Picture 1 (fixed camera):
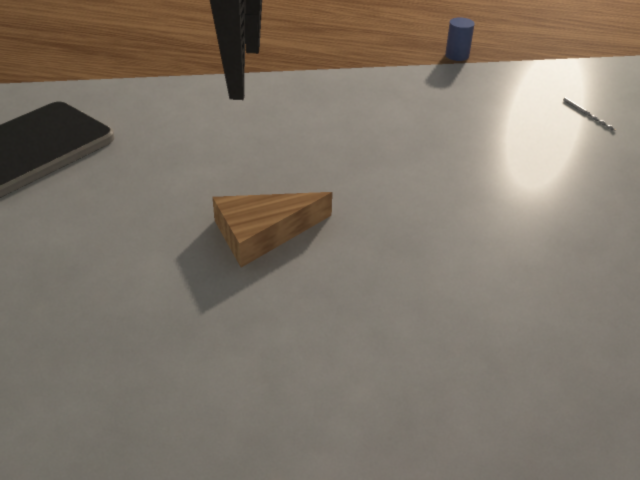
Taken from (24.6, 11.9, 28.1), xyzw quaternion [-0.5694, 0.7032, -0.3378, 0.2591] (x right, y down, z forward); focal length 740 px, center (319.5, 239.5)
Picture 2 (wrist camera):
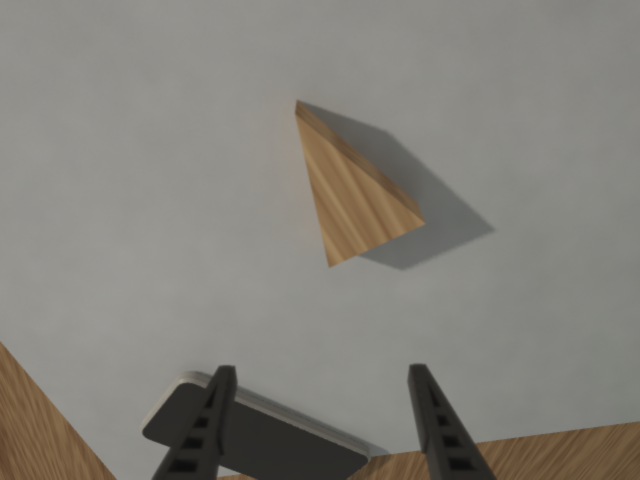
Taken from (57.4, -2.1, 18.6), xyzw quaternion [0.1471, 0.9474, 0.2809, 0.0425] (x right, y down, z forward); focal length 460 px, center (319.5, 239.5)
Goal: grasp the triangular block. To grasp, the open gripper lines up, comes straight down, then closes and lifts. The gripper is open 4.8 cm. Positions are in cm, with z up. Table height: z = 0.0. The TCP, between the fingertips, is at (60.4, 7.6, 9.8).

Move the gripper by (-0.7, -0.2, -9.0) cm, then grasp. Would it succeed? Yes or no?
No

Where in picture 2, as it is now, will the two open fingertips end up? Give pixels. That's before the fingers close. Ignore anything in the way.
(280, 204) and (390, 203)

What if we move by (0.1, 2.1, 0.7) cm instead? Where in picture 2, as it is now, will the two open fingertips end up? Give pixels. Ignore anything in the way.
(258, 438) and (423, 437)

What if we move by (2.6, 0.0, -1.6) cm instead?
(168, 351) and (318, 350)
